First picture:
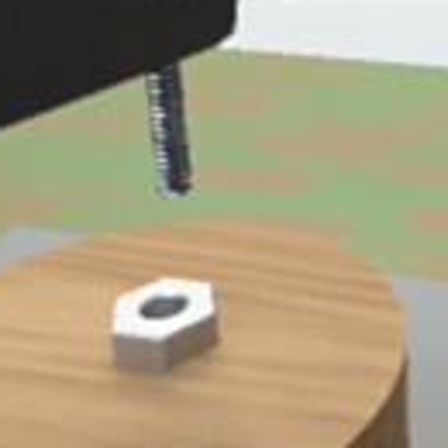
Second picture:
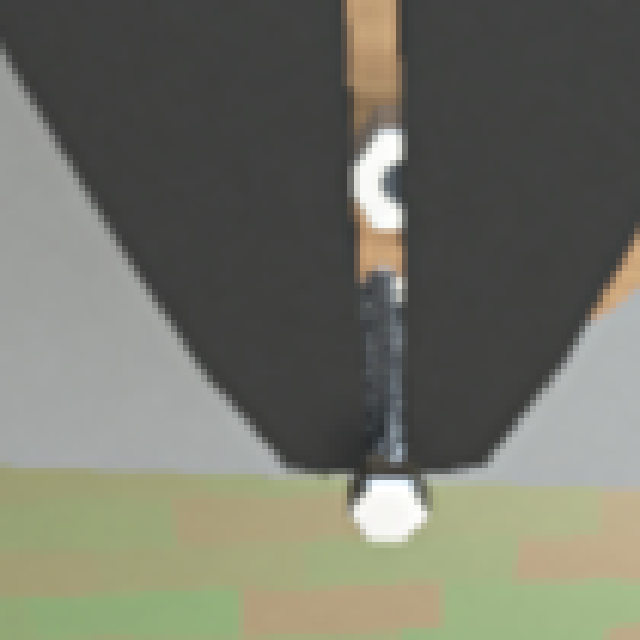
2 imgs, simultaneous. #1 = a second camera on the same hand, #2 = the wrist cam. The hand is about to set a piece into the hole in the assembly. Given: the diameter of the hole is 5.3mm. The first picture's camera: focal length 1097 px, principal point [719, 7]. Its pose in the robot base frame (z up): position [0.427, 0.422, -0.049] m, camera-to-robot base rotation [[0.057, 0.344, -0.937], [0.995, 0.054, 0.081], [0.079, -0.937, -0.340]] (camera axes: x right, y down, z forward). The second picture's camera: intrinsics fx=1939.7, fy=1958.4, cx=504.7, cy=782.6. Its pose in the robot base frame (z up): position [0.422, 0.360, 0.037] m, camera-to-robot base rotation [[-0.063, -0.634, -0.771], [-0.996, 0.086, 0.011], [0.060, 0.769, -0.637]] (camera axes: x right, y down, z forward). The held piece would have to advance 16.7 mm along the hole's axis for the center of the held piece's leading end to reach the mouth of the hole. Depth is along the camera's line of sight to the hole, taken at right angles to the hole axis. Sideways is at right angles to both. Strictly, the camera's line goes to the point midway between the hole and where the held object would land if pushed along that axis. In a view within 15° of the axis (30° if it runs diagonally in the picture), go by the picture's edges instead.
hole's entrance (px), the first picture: [164, 305]
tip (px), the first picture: [175, 190]
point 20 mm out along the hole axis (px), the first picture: [148, 162]
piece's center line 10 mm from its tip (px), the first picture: [167, 113]
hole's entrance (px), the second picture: [408, 183]
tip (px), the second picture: [381, 282]
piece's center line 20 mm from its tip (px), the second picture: [385, 419]
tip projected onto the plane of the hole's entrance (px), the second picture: [378, 181]
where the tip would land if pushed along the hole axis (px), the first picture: [187, 309]
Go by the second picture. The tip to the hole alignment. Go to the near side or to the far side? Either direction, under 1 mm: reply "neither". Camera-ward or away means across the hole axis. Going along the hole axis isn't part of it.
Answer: neither
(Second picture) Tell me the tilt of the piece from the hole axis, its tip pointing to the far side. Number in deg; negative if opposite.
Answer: 0
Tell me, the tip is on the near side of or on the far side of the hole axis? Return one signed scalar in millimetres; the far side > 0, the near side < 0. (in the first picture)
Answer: -2
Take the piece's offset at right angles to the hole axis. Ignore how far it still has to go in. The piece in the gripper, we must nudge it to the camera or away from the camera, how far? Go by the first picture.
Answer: Away from the camera, 2 mm.
